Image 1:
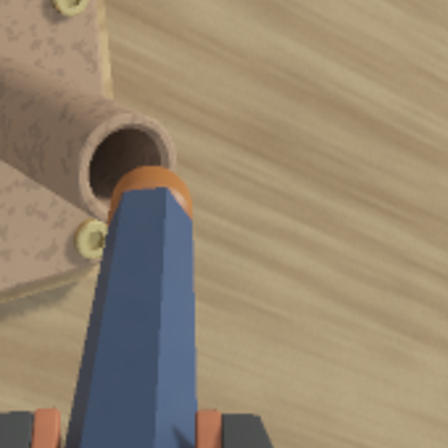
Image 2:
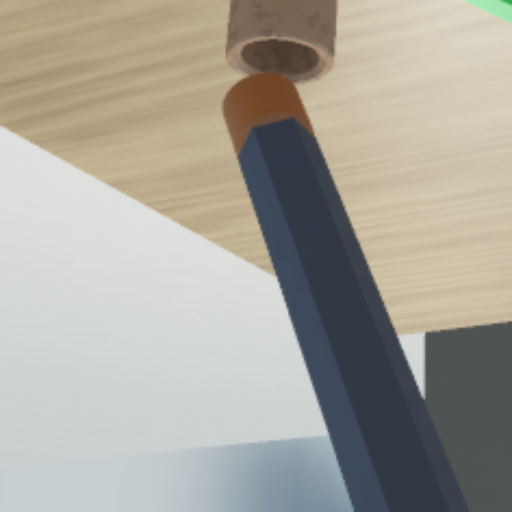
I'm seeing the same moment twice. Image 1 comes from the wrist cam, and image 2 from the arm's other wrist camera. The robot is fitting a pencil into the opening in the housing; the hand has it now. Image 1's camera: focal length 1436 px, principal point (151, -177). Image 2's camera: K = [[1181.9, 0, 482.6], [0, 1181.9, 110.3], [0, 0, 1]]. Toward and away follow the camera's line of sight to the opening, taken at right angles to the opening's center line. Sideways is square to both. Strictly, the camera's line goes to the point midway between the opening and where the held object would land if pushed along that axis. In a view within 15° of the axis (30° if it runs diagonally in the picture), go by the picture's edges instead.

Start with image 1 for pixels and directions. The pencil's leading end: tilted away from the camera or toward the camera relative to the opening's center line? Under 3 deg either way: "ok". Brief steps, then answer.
Leading end at (151, 204)
50 mm back along its center line: (140, 334)
If it were straight, that would be at (385, 336)
The difference has a component of 179.9 px toward the camera
At about 8.16 px/mm, that's 179.9 / 8.16 = 22.0 mm
Its tail end leans asin(22.0 / 50) = 26° that way, so its leading end points away from the camera
So: Away

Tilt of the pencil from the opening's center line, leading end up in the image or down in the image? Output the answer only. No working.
Up

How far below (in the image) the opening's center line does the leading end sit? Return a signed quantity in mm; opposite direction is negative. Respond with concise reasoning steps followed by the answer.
Leading end at (151, 204), opening at (128, 170)
Gap along the axis ≈ 6.9 mm
Pushed straight in, it lands at (127, 191)
Its miss has a component of 18.7 px down in the image
Scale that way ≈ 7.57 px/mm
Offset = 18.7 / 7.57 = 2.5 mm
So: 2.5
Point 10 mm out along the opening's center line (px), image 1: (163, 189)
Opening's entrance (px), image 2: (279, 61)
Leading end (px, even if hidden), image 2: (259, 99)
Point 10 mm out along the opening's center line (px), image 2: (275, 125)
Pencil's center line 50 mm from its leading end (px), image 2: (363, 381)
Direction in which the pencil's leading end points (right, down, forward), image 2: [-0.36, -0.62, 0.70]
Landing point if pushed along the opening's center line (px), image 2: (262, 55)

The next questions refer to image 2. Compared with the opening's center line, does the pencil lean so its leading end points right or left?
Left

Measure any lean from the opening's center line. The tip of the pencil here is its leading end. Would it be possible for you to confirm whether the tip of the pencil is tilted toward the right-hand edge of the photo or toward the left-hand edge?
It is tilted toward the left-hand edge.
